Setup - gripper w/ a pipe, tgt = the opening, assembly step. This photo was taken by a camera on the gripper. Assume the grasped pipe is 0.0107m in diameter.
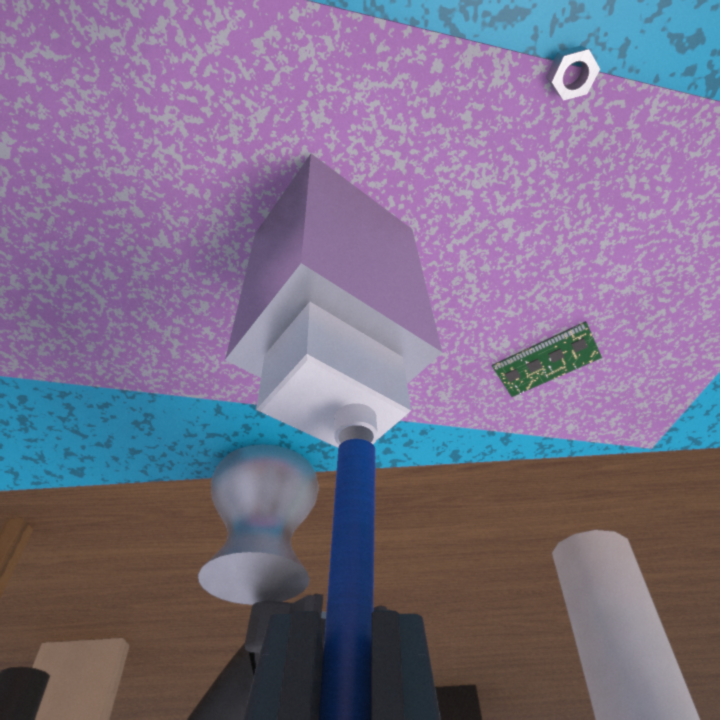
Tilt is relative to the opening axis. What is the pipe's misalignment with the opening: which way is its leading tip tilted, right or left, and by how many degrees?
Right, 4.1 degrees
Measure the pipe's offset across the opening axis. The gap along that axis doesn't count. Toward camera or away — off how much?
6 mm toward the camera.
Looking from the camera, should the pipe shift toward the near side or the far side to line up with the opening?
Far side
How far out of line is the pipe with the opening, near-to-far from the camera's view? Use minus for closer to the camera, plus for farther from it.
-6 mm
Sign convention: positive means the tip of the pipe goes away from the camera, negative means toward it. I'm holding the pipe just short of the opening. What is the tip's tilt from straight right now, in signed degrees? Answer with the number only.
-5.3
